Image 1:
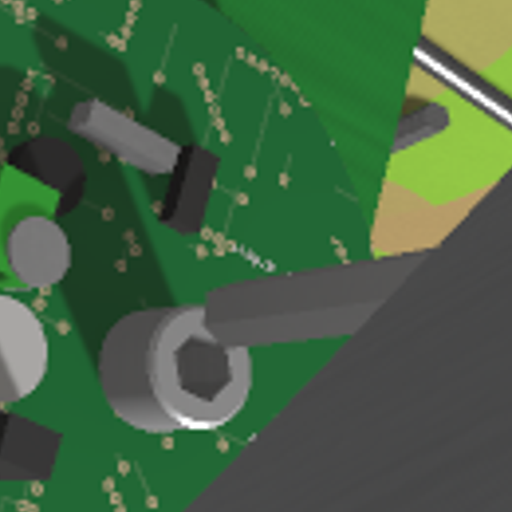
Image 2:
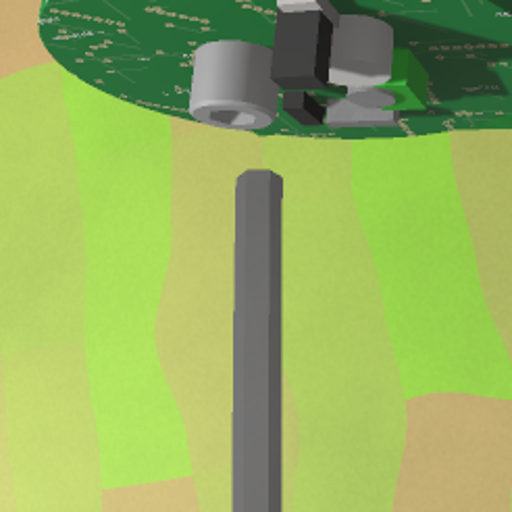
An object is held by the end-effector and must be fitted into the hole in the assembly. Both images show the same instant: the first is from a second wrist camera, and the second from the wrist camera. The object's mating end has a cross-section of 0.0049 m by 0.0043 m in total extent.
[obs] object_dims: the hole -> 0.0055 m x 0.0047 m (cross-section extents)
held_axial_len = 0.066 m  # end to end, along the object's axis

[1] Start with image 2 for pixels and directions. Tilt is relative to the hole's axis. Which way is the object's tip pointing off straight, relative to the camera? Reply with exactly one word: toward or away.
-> away

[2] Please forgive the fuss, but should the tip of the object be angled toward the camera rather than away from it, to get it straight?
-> Yes

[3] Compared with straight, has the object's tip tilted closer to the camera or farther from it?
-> Farther from the camera.

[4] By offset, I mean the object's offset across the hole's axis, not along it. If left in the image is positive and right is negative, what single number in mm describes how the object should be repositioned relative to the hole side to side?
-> +3.5 mm

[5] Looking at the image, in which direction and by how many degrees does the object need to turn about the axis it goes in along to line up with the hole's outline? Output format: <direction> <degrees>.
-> counterclockwise 22

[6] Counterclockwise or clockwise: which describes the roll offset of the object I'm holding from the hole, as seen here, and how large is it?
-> Clockwise, 22°.

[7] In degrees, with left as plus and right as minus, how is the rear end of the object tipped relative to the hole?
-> -5°

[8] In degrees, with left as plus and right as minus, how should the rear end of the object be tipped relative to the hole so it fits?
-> +5°

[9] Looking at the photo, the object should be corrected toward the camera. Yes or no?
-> Yes
